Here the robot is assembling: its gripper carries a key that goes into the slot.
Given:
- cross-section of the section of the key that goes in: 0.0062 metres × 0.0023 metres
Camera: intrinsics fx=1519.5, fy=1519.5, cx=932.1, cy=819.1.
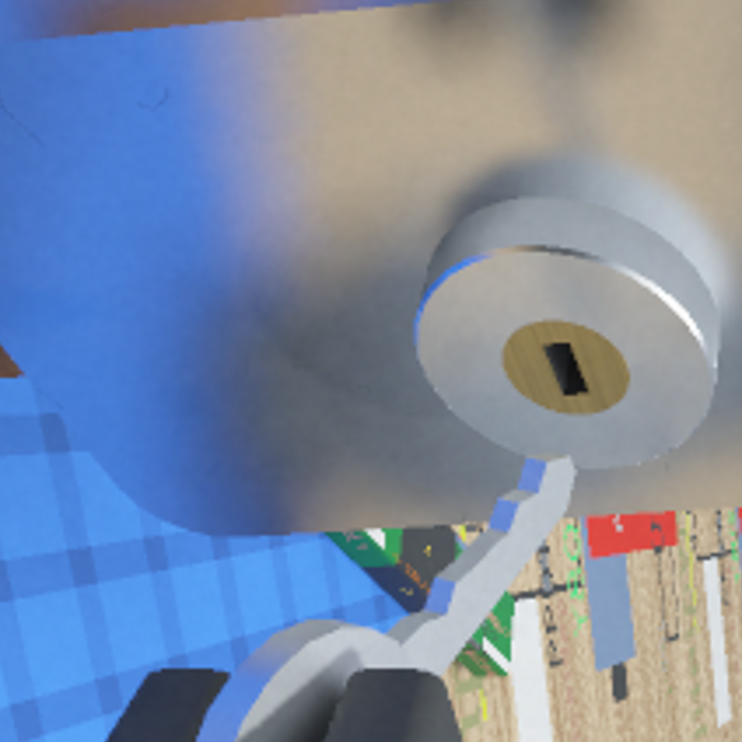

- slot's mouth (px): (566, 369)
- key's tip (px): (562, 462)
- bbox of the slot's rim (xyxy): [541, 342, 590, 395]
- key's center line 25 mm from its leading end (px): (416, 649)
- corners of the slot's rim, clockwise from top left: (541, 344), (569, 342), (590, 393), (563, 395)
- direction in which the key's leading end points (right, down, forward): [0.37, -0.77, 0.52]
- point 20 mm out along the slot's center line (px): (537, 527)
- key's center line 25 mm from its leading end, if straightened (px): (524, 680)
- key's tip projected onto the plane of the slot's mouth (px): (577, 377)
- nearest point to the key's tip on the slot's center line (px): (550, 454)

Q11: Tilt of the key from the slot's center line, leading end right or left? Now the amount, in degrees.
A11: right, 21.5°
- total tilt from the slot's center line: 21.7°
